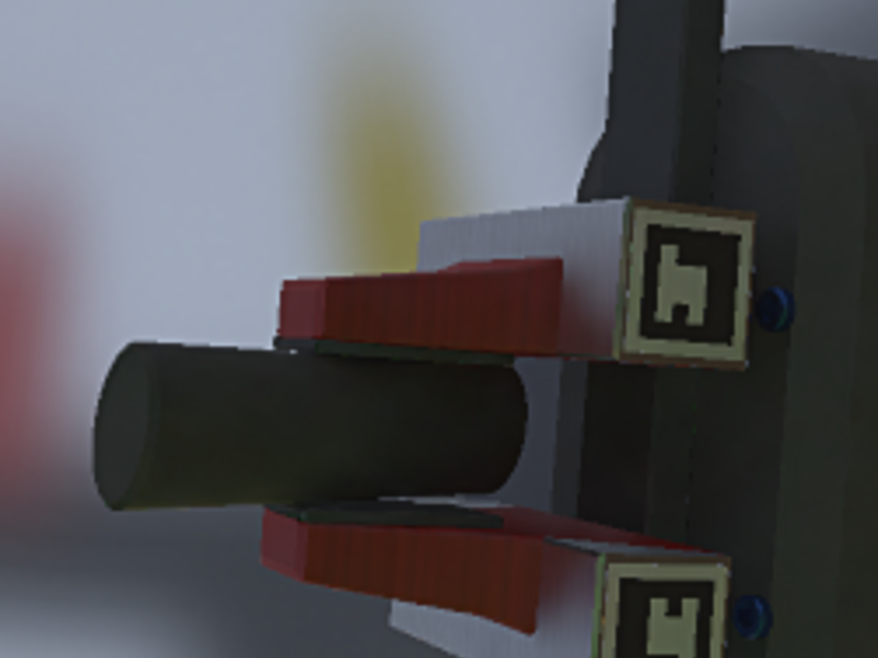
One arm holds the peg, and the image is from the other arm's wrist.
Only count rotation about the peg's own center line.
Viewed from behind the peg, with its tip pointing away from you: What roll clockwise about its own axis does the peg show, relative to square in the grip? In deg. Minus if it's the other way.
-8
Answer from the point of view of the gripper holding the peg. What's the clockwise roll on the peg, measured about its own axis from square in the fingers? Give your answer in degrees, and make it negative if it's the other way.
-8
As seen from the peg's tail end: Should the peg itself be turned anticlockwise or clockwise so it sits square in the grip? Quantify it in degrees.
clockwise, 8 degrees
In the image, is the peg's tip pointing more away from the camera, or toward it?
toward
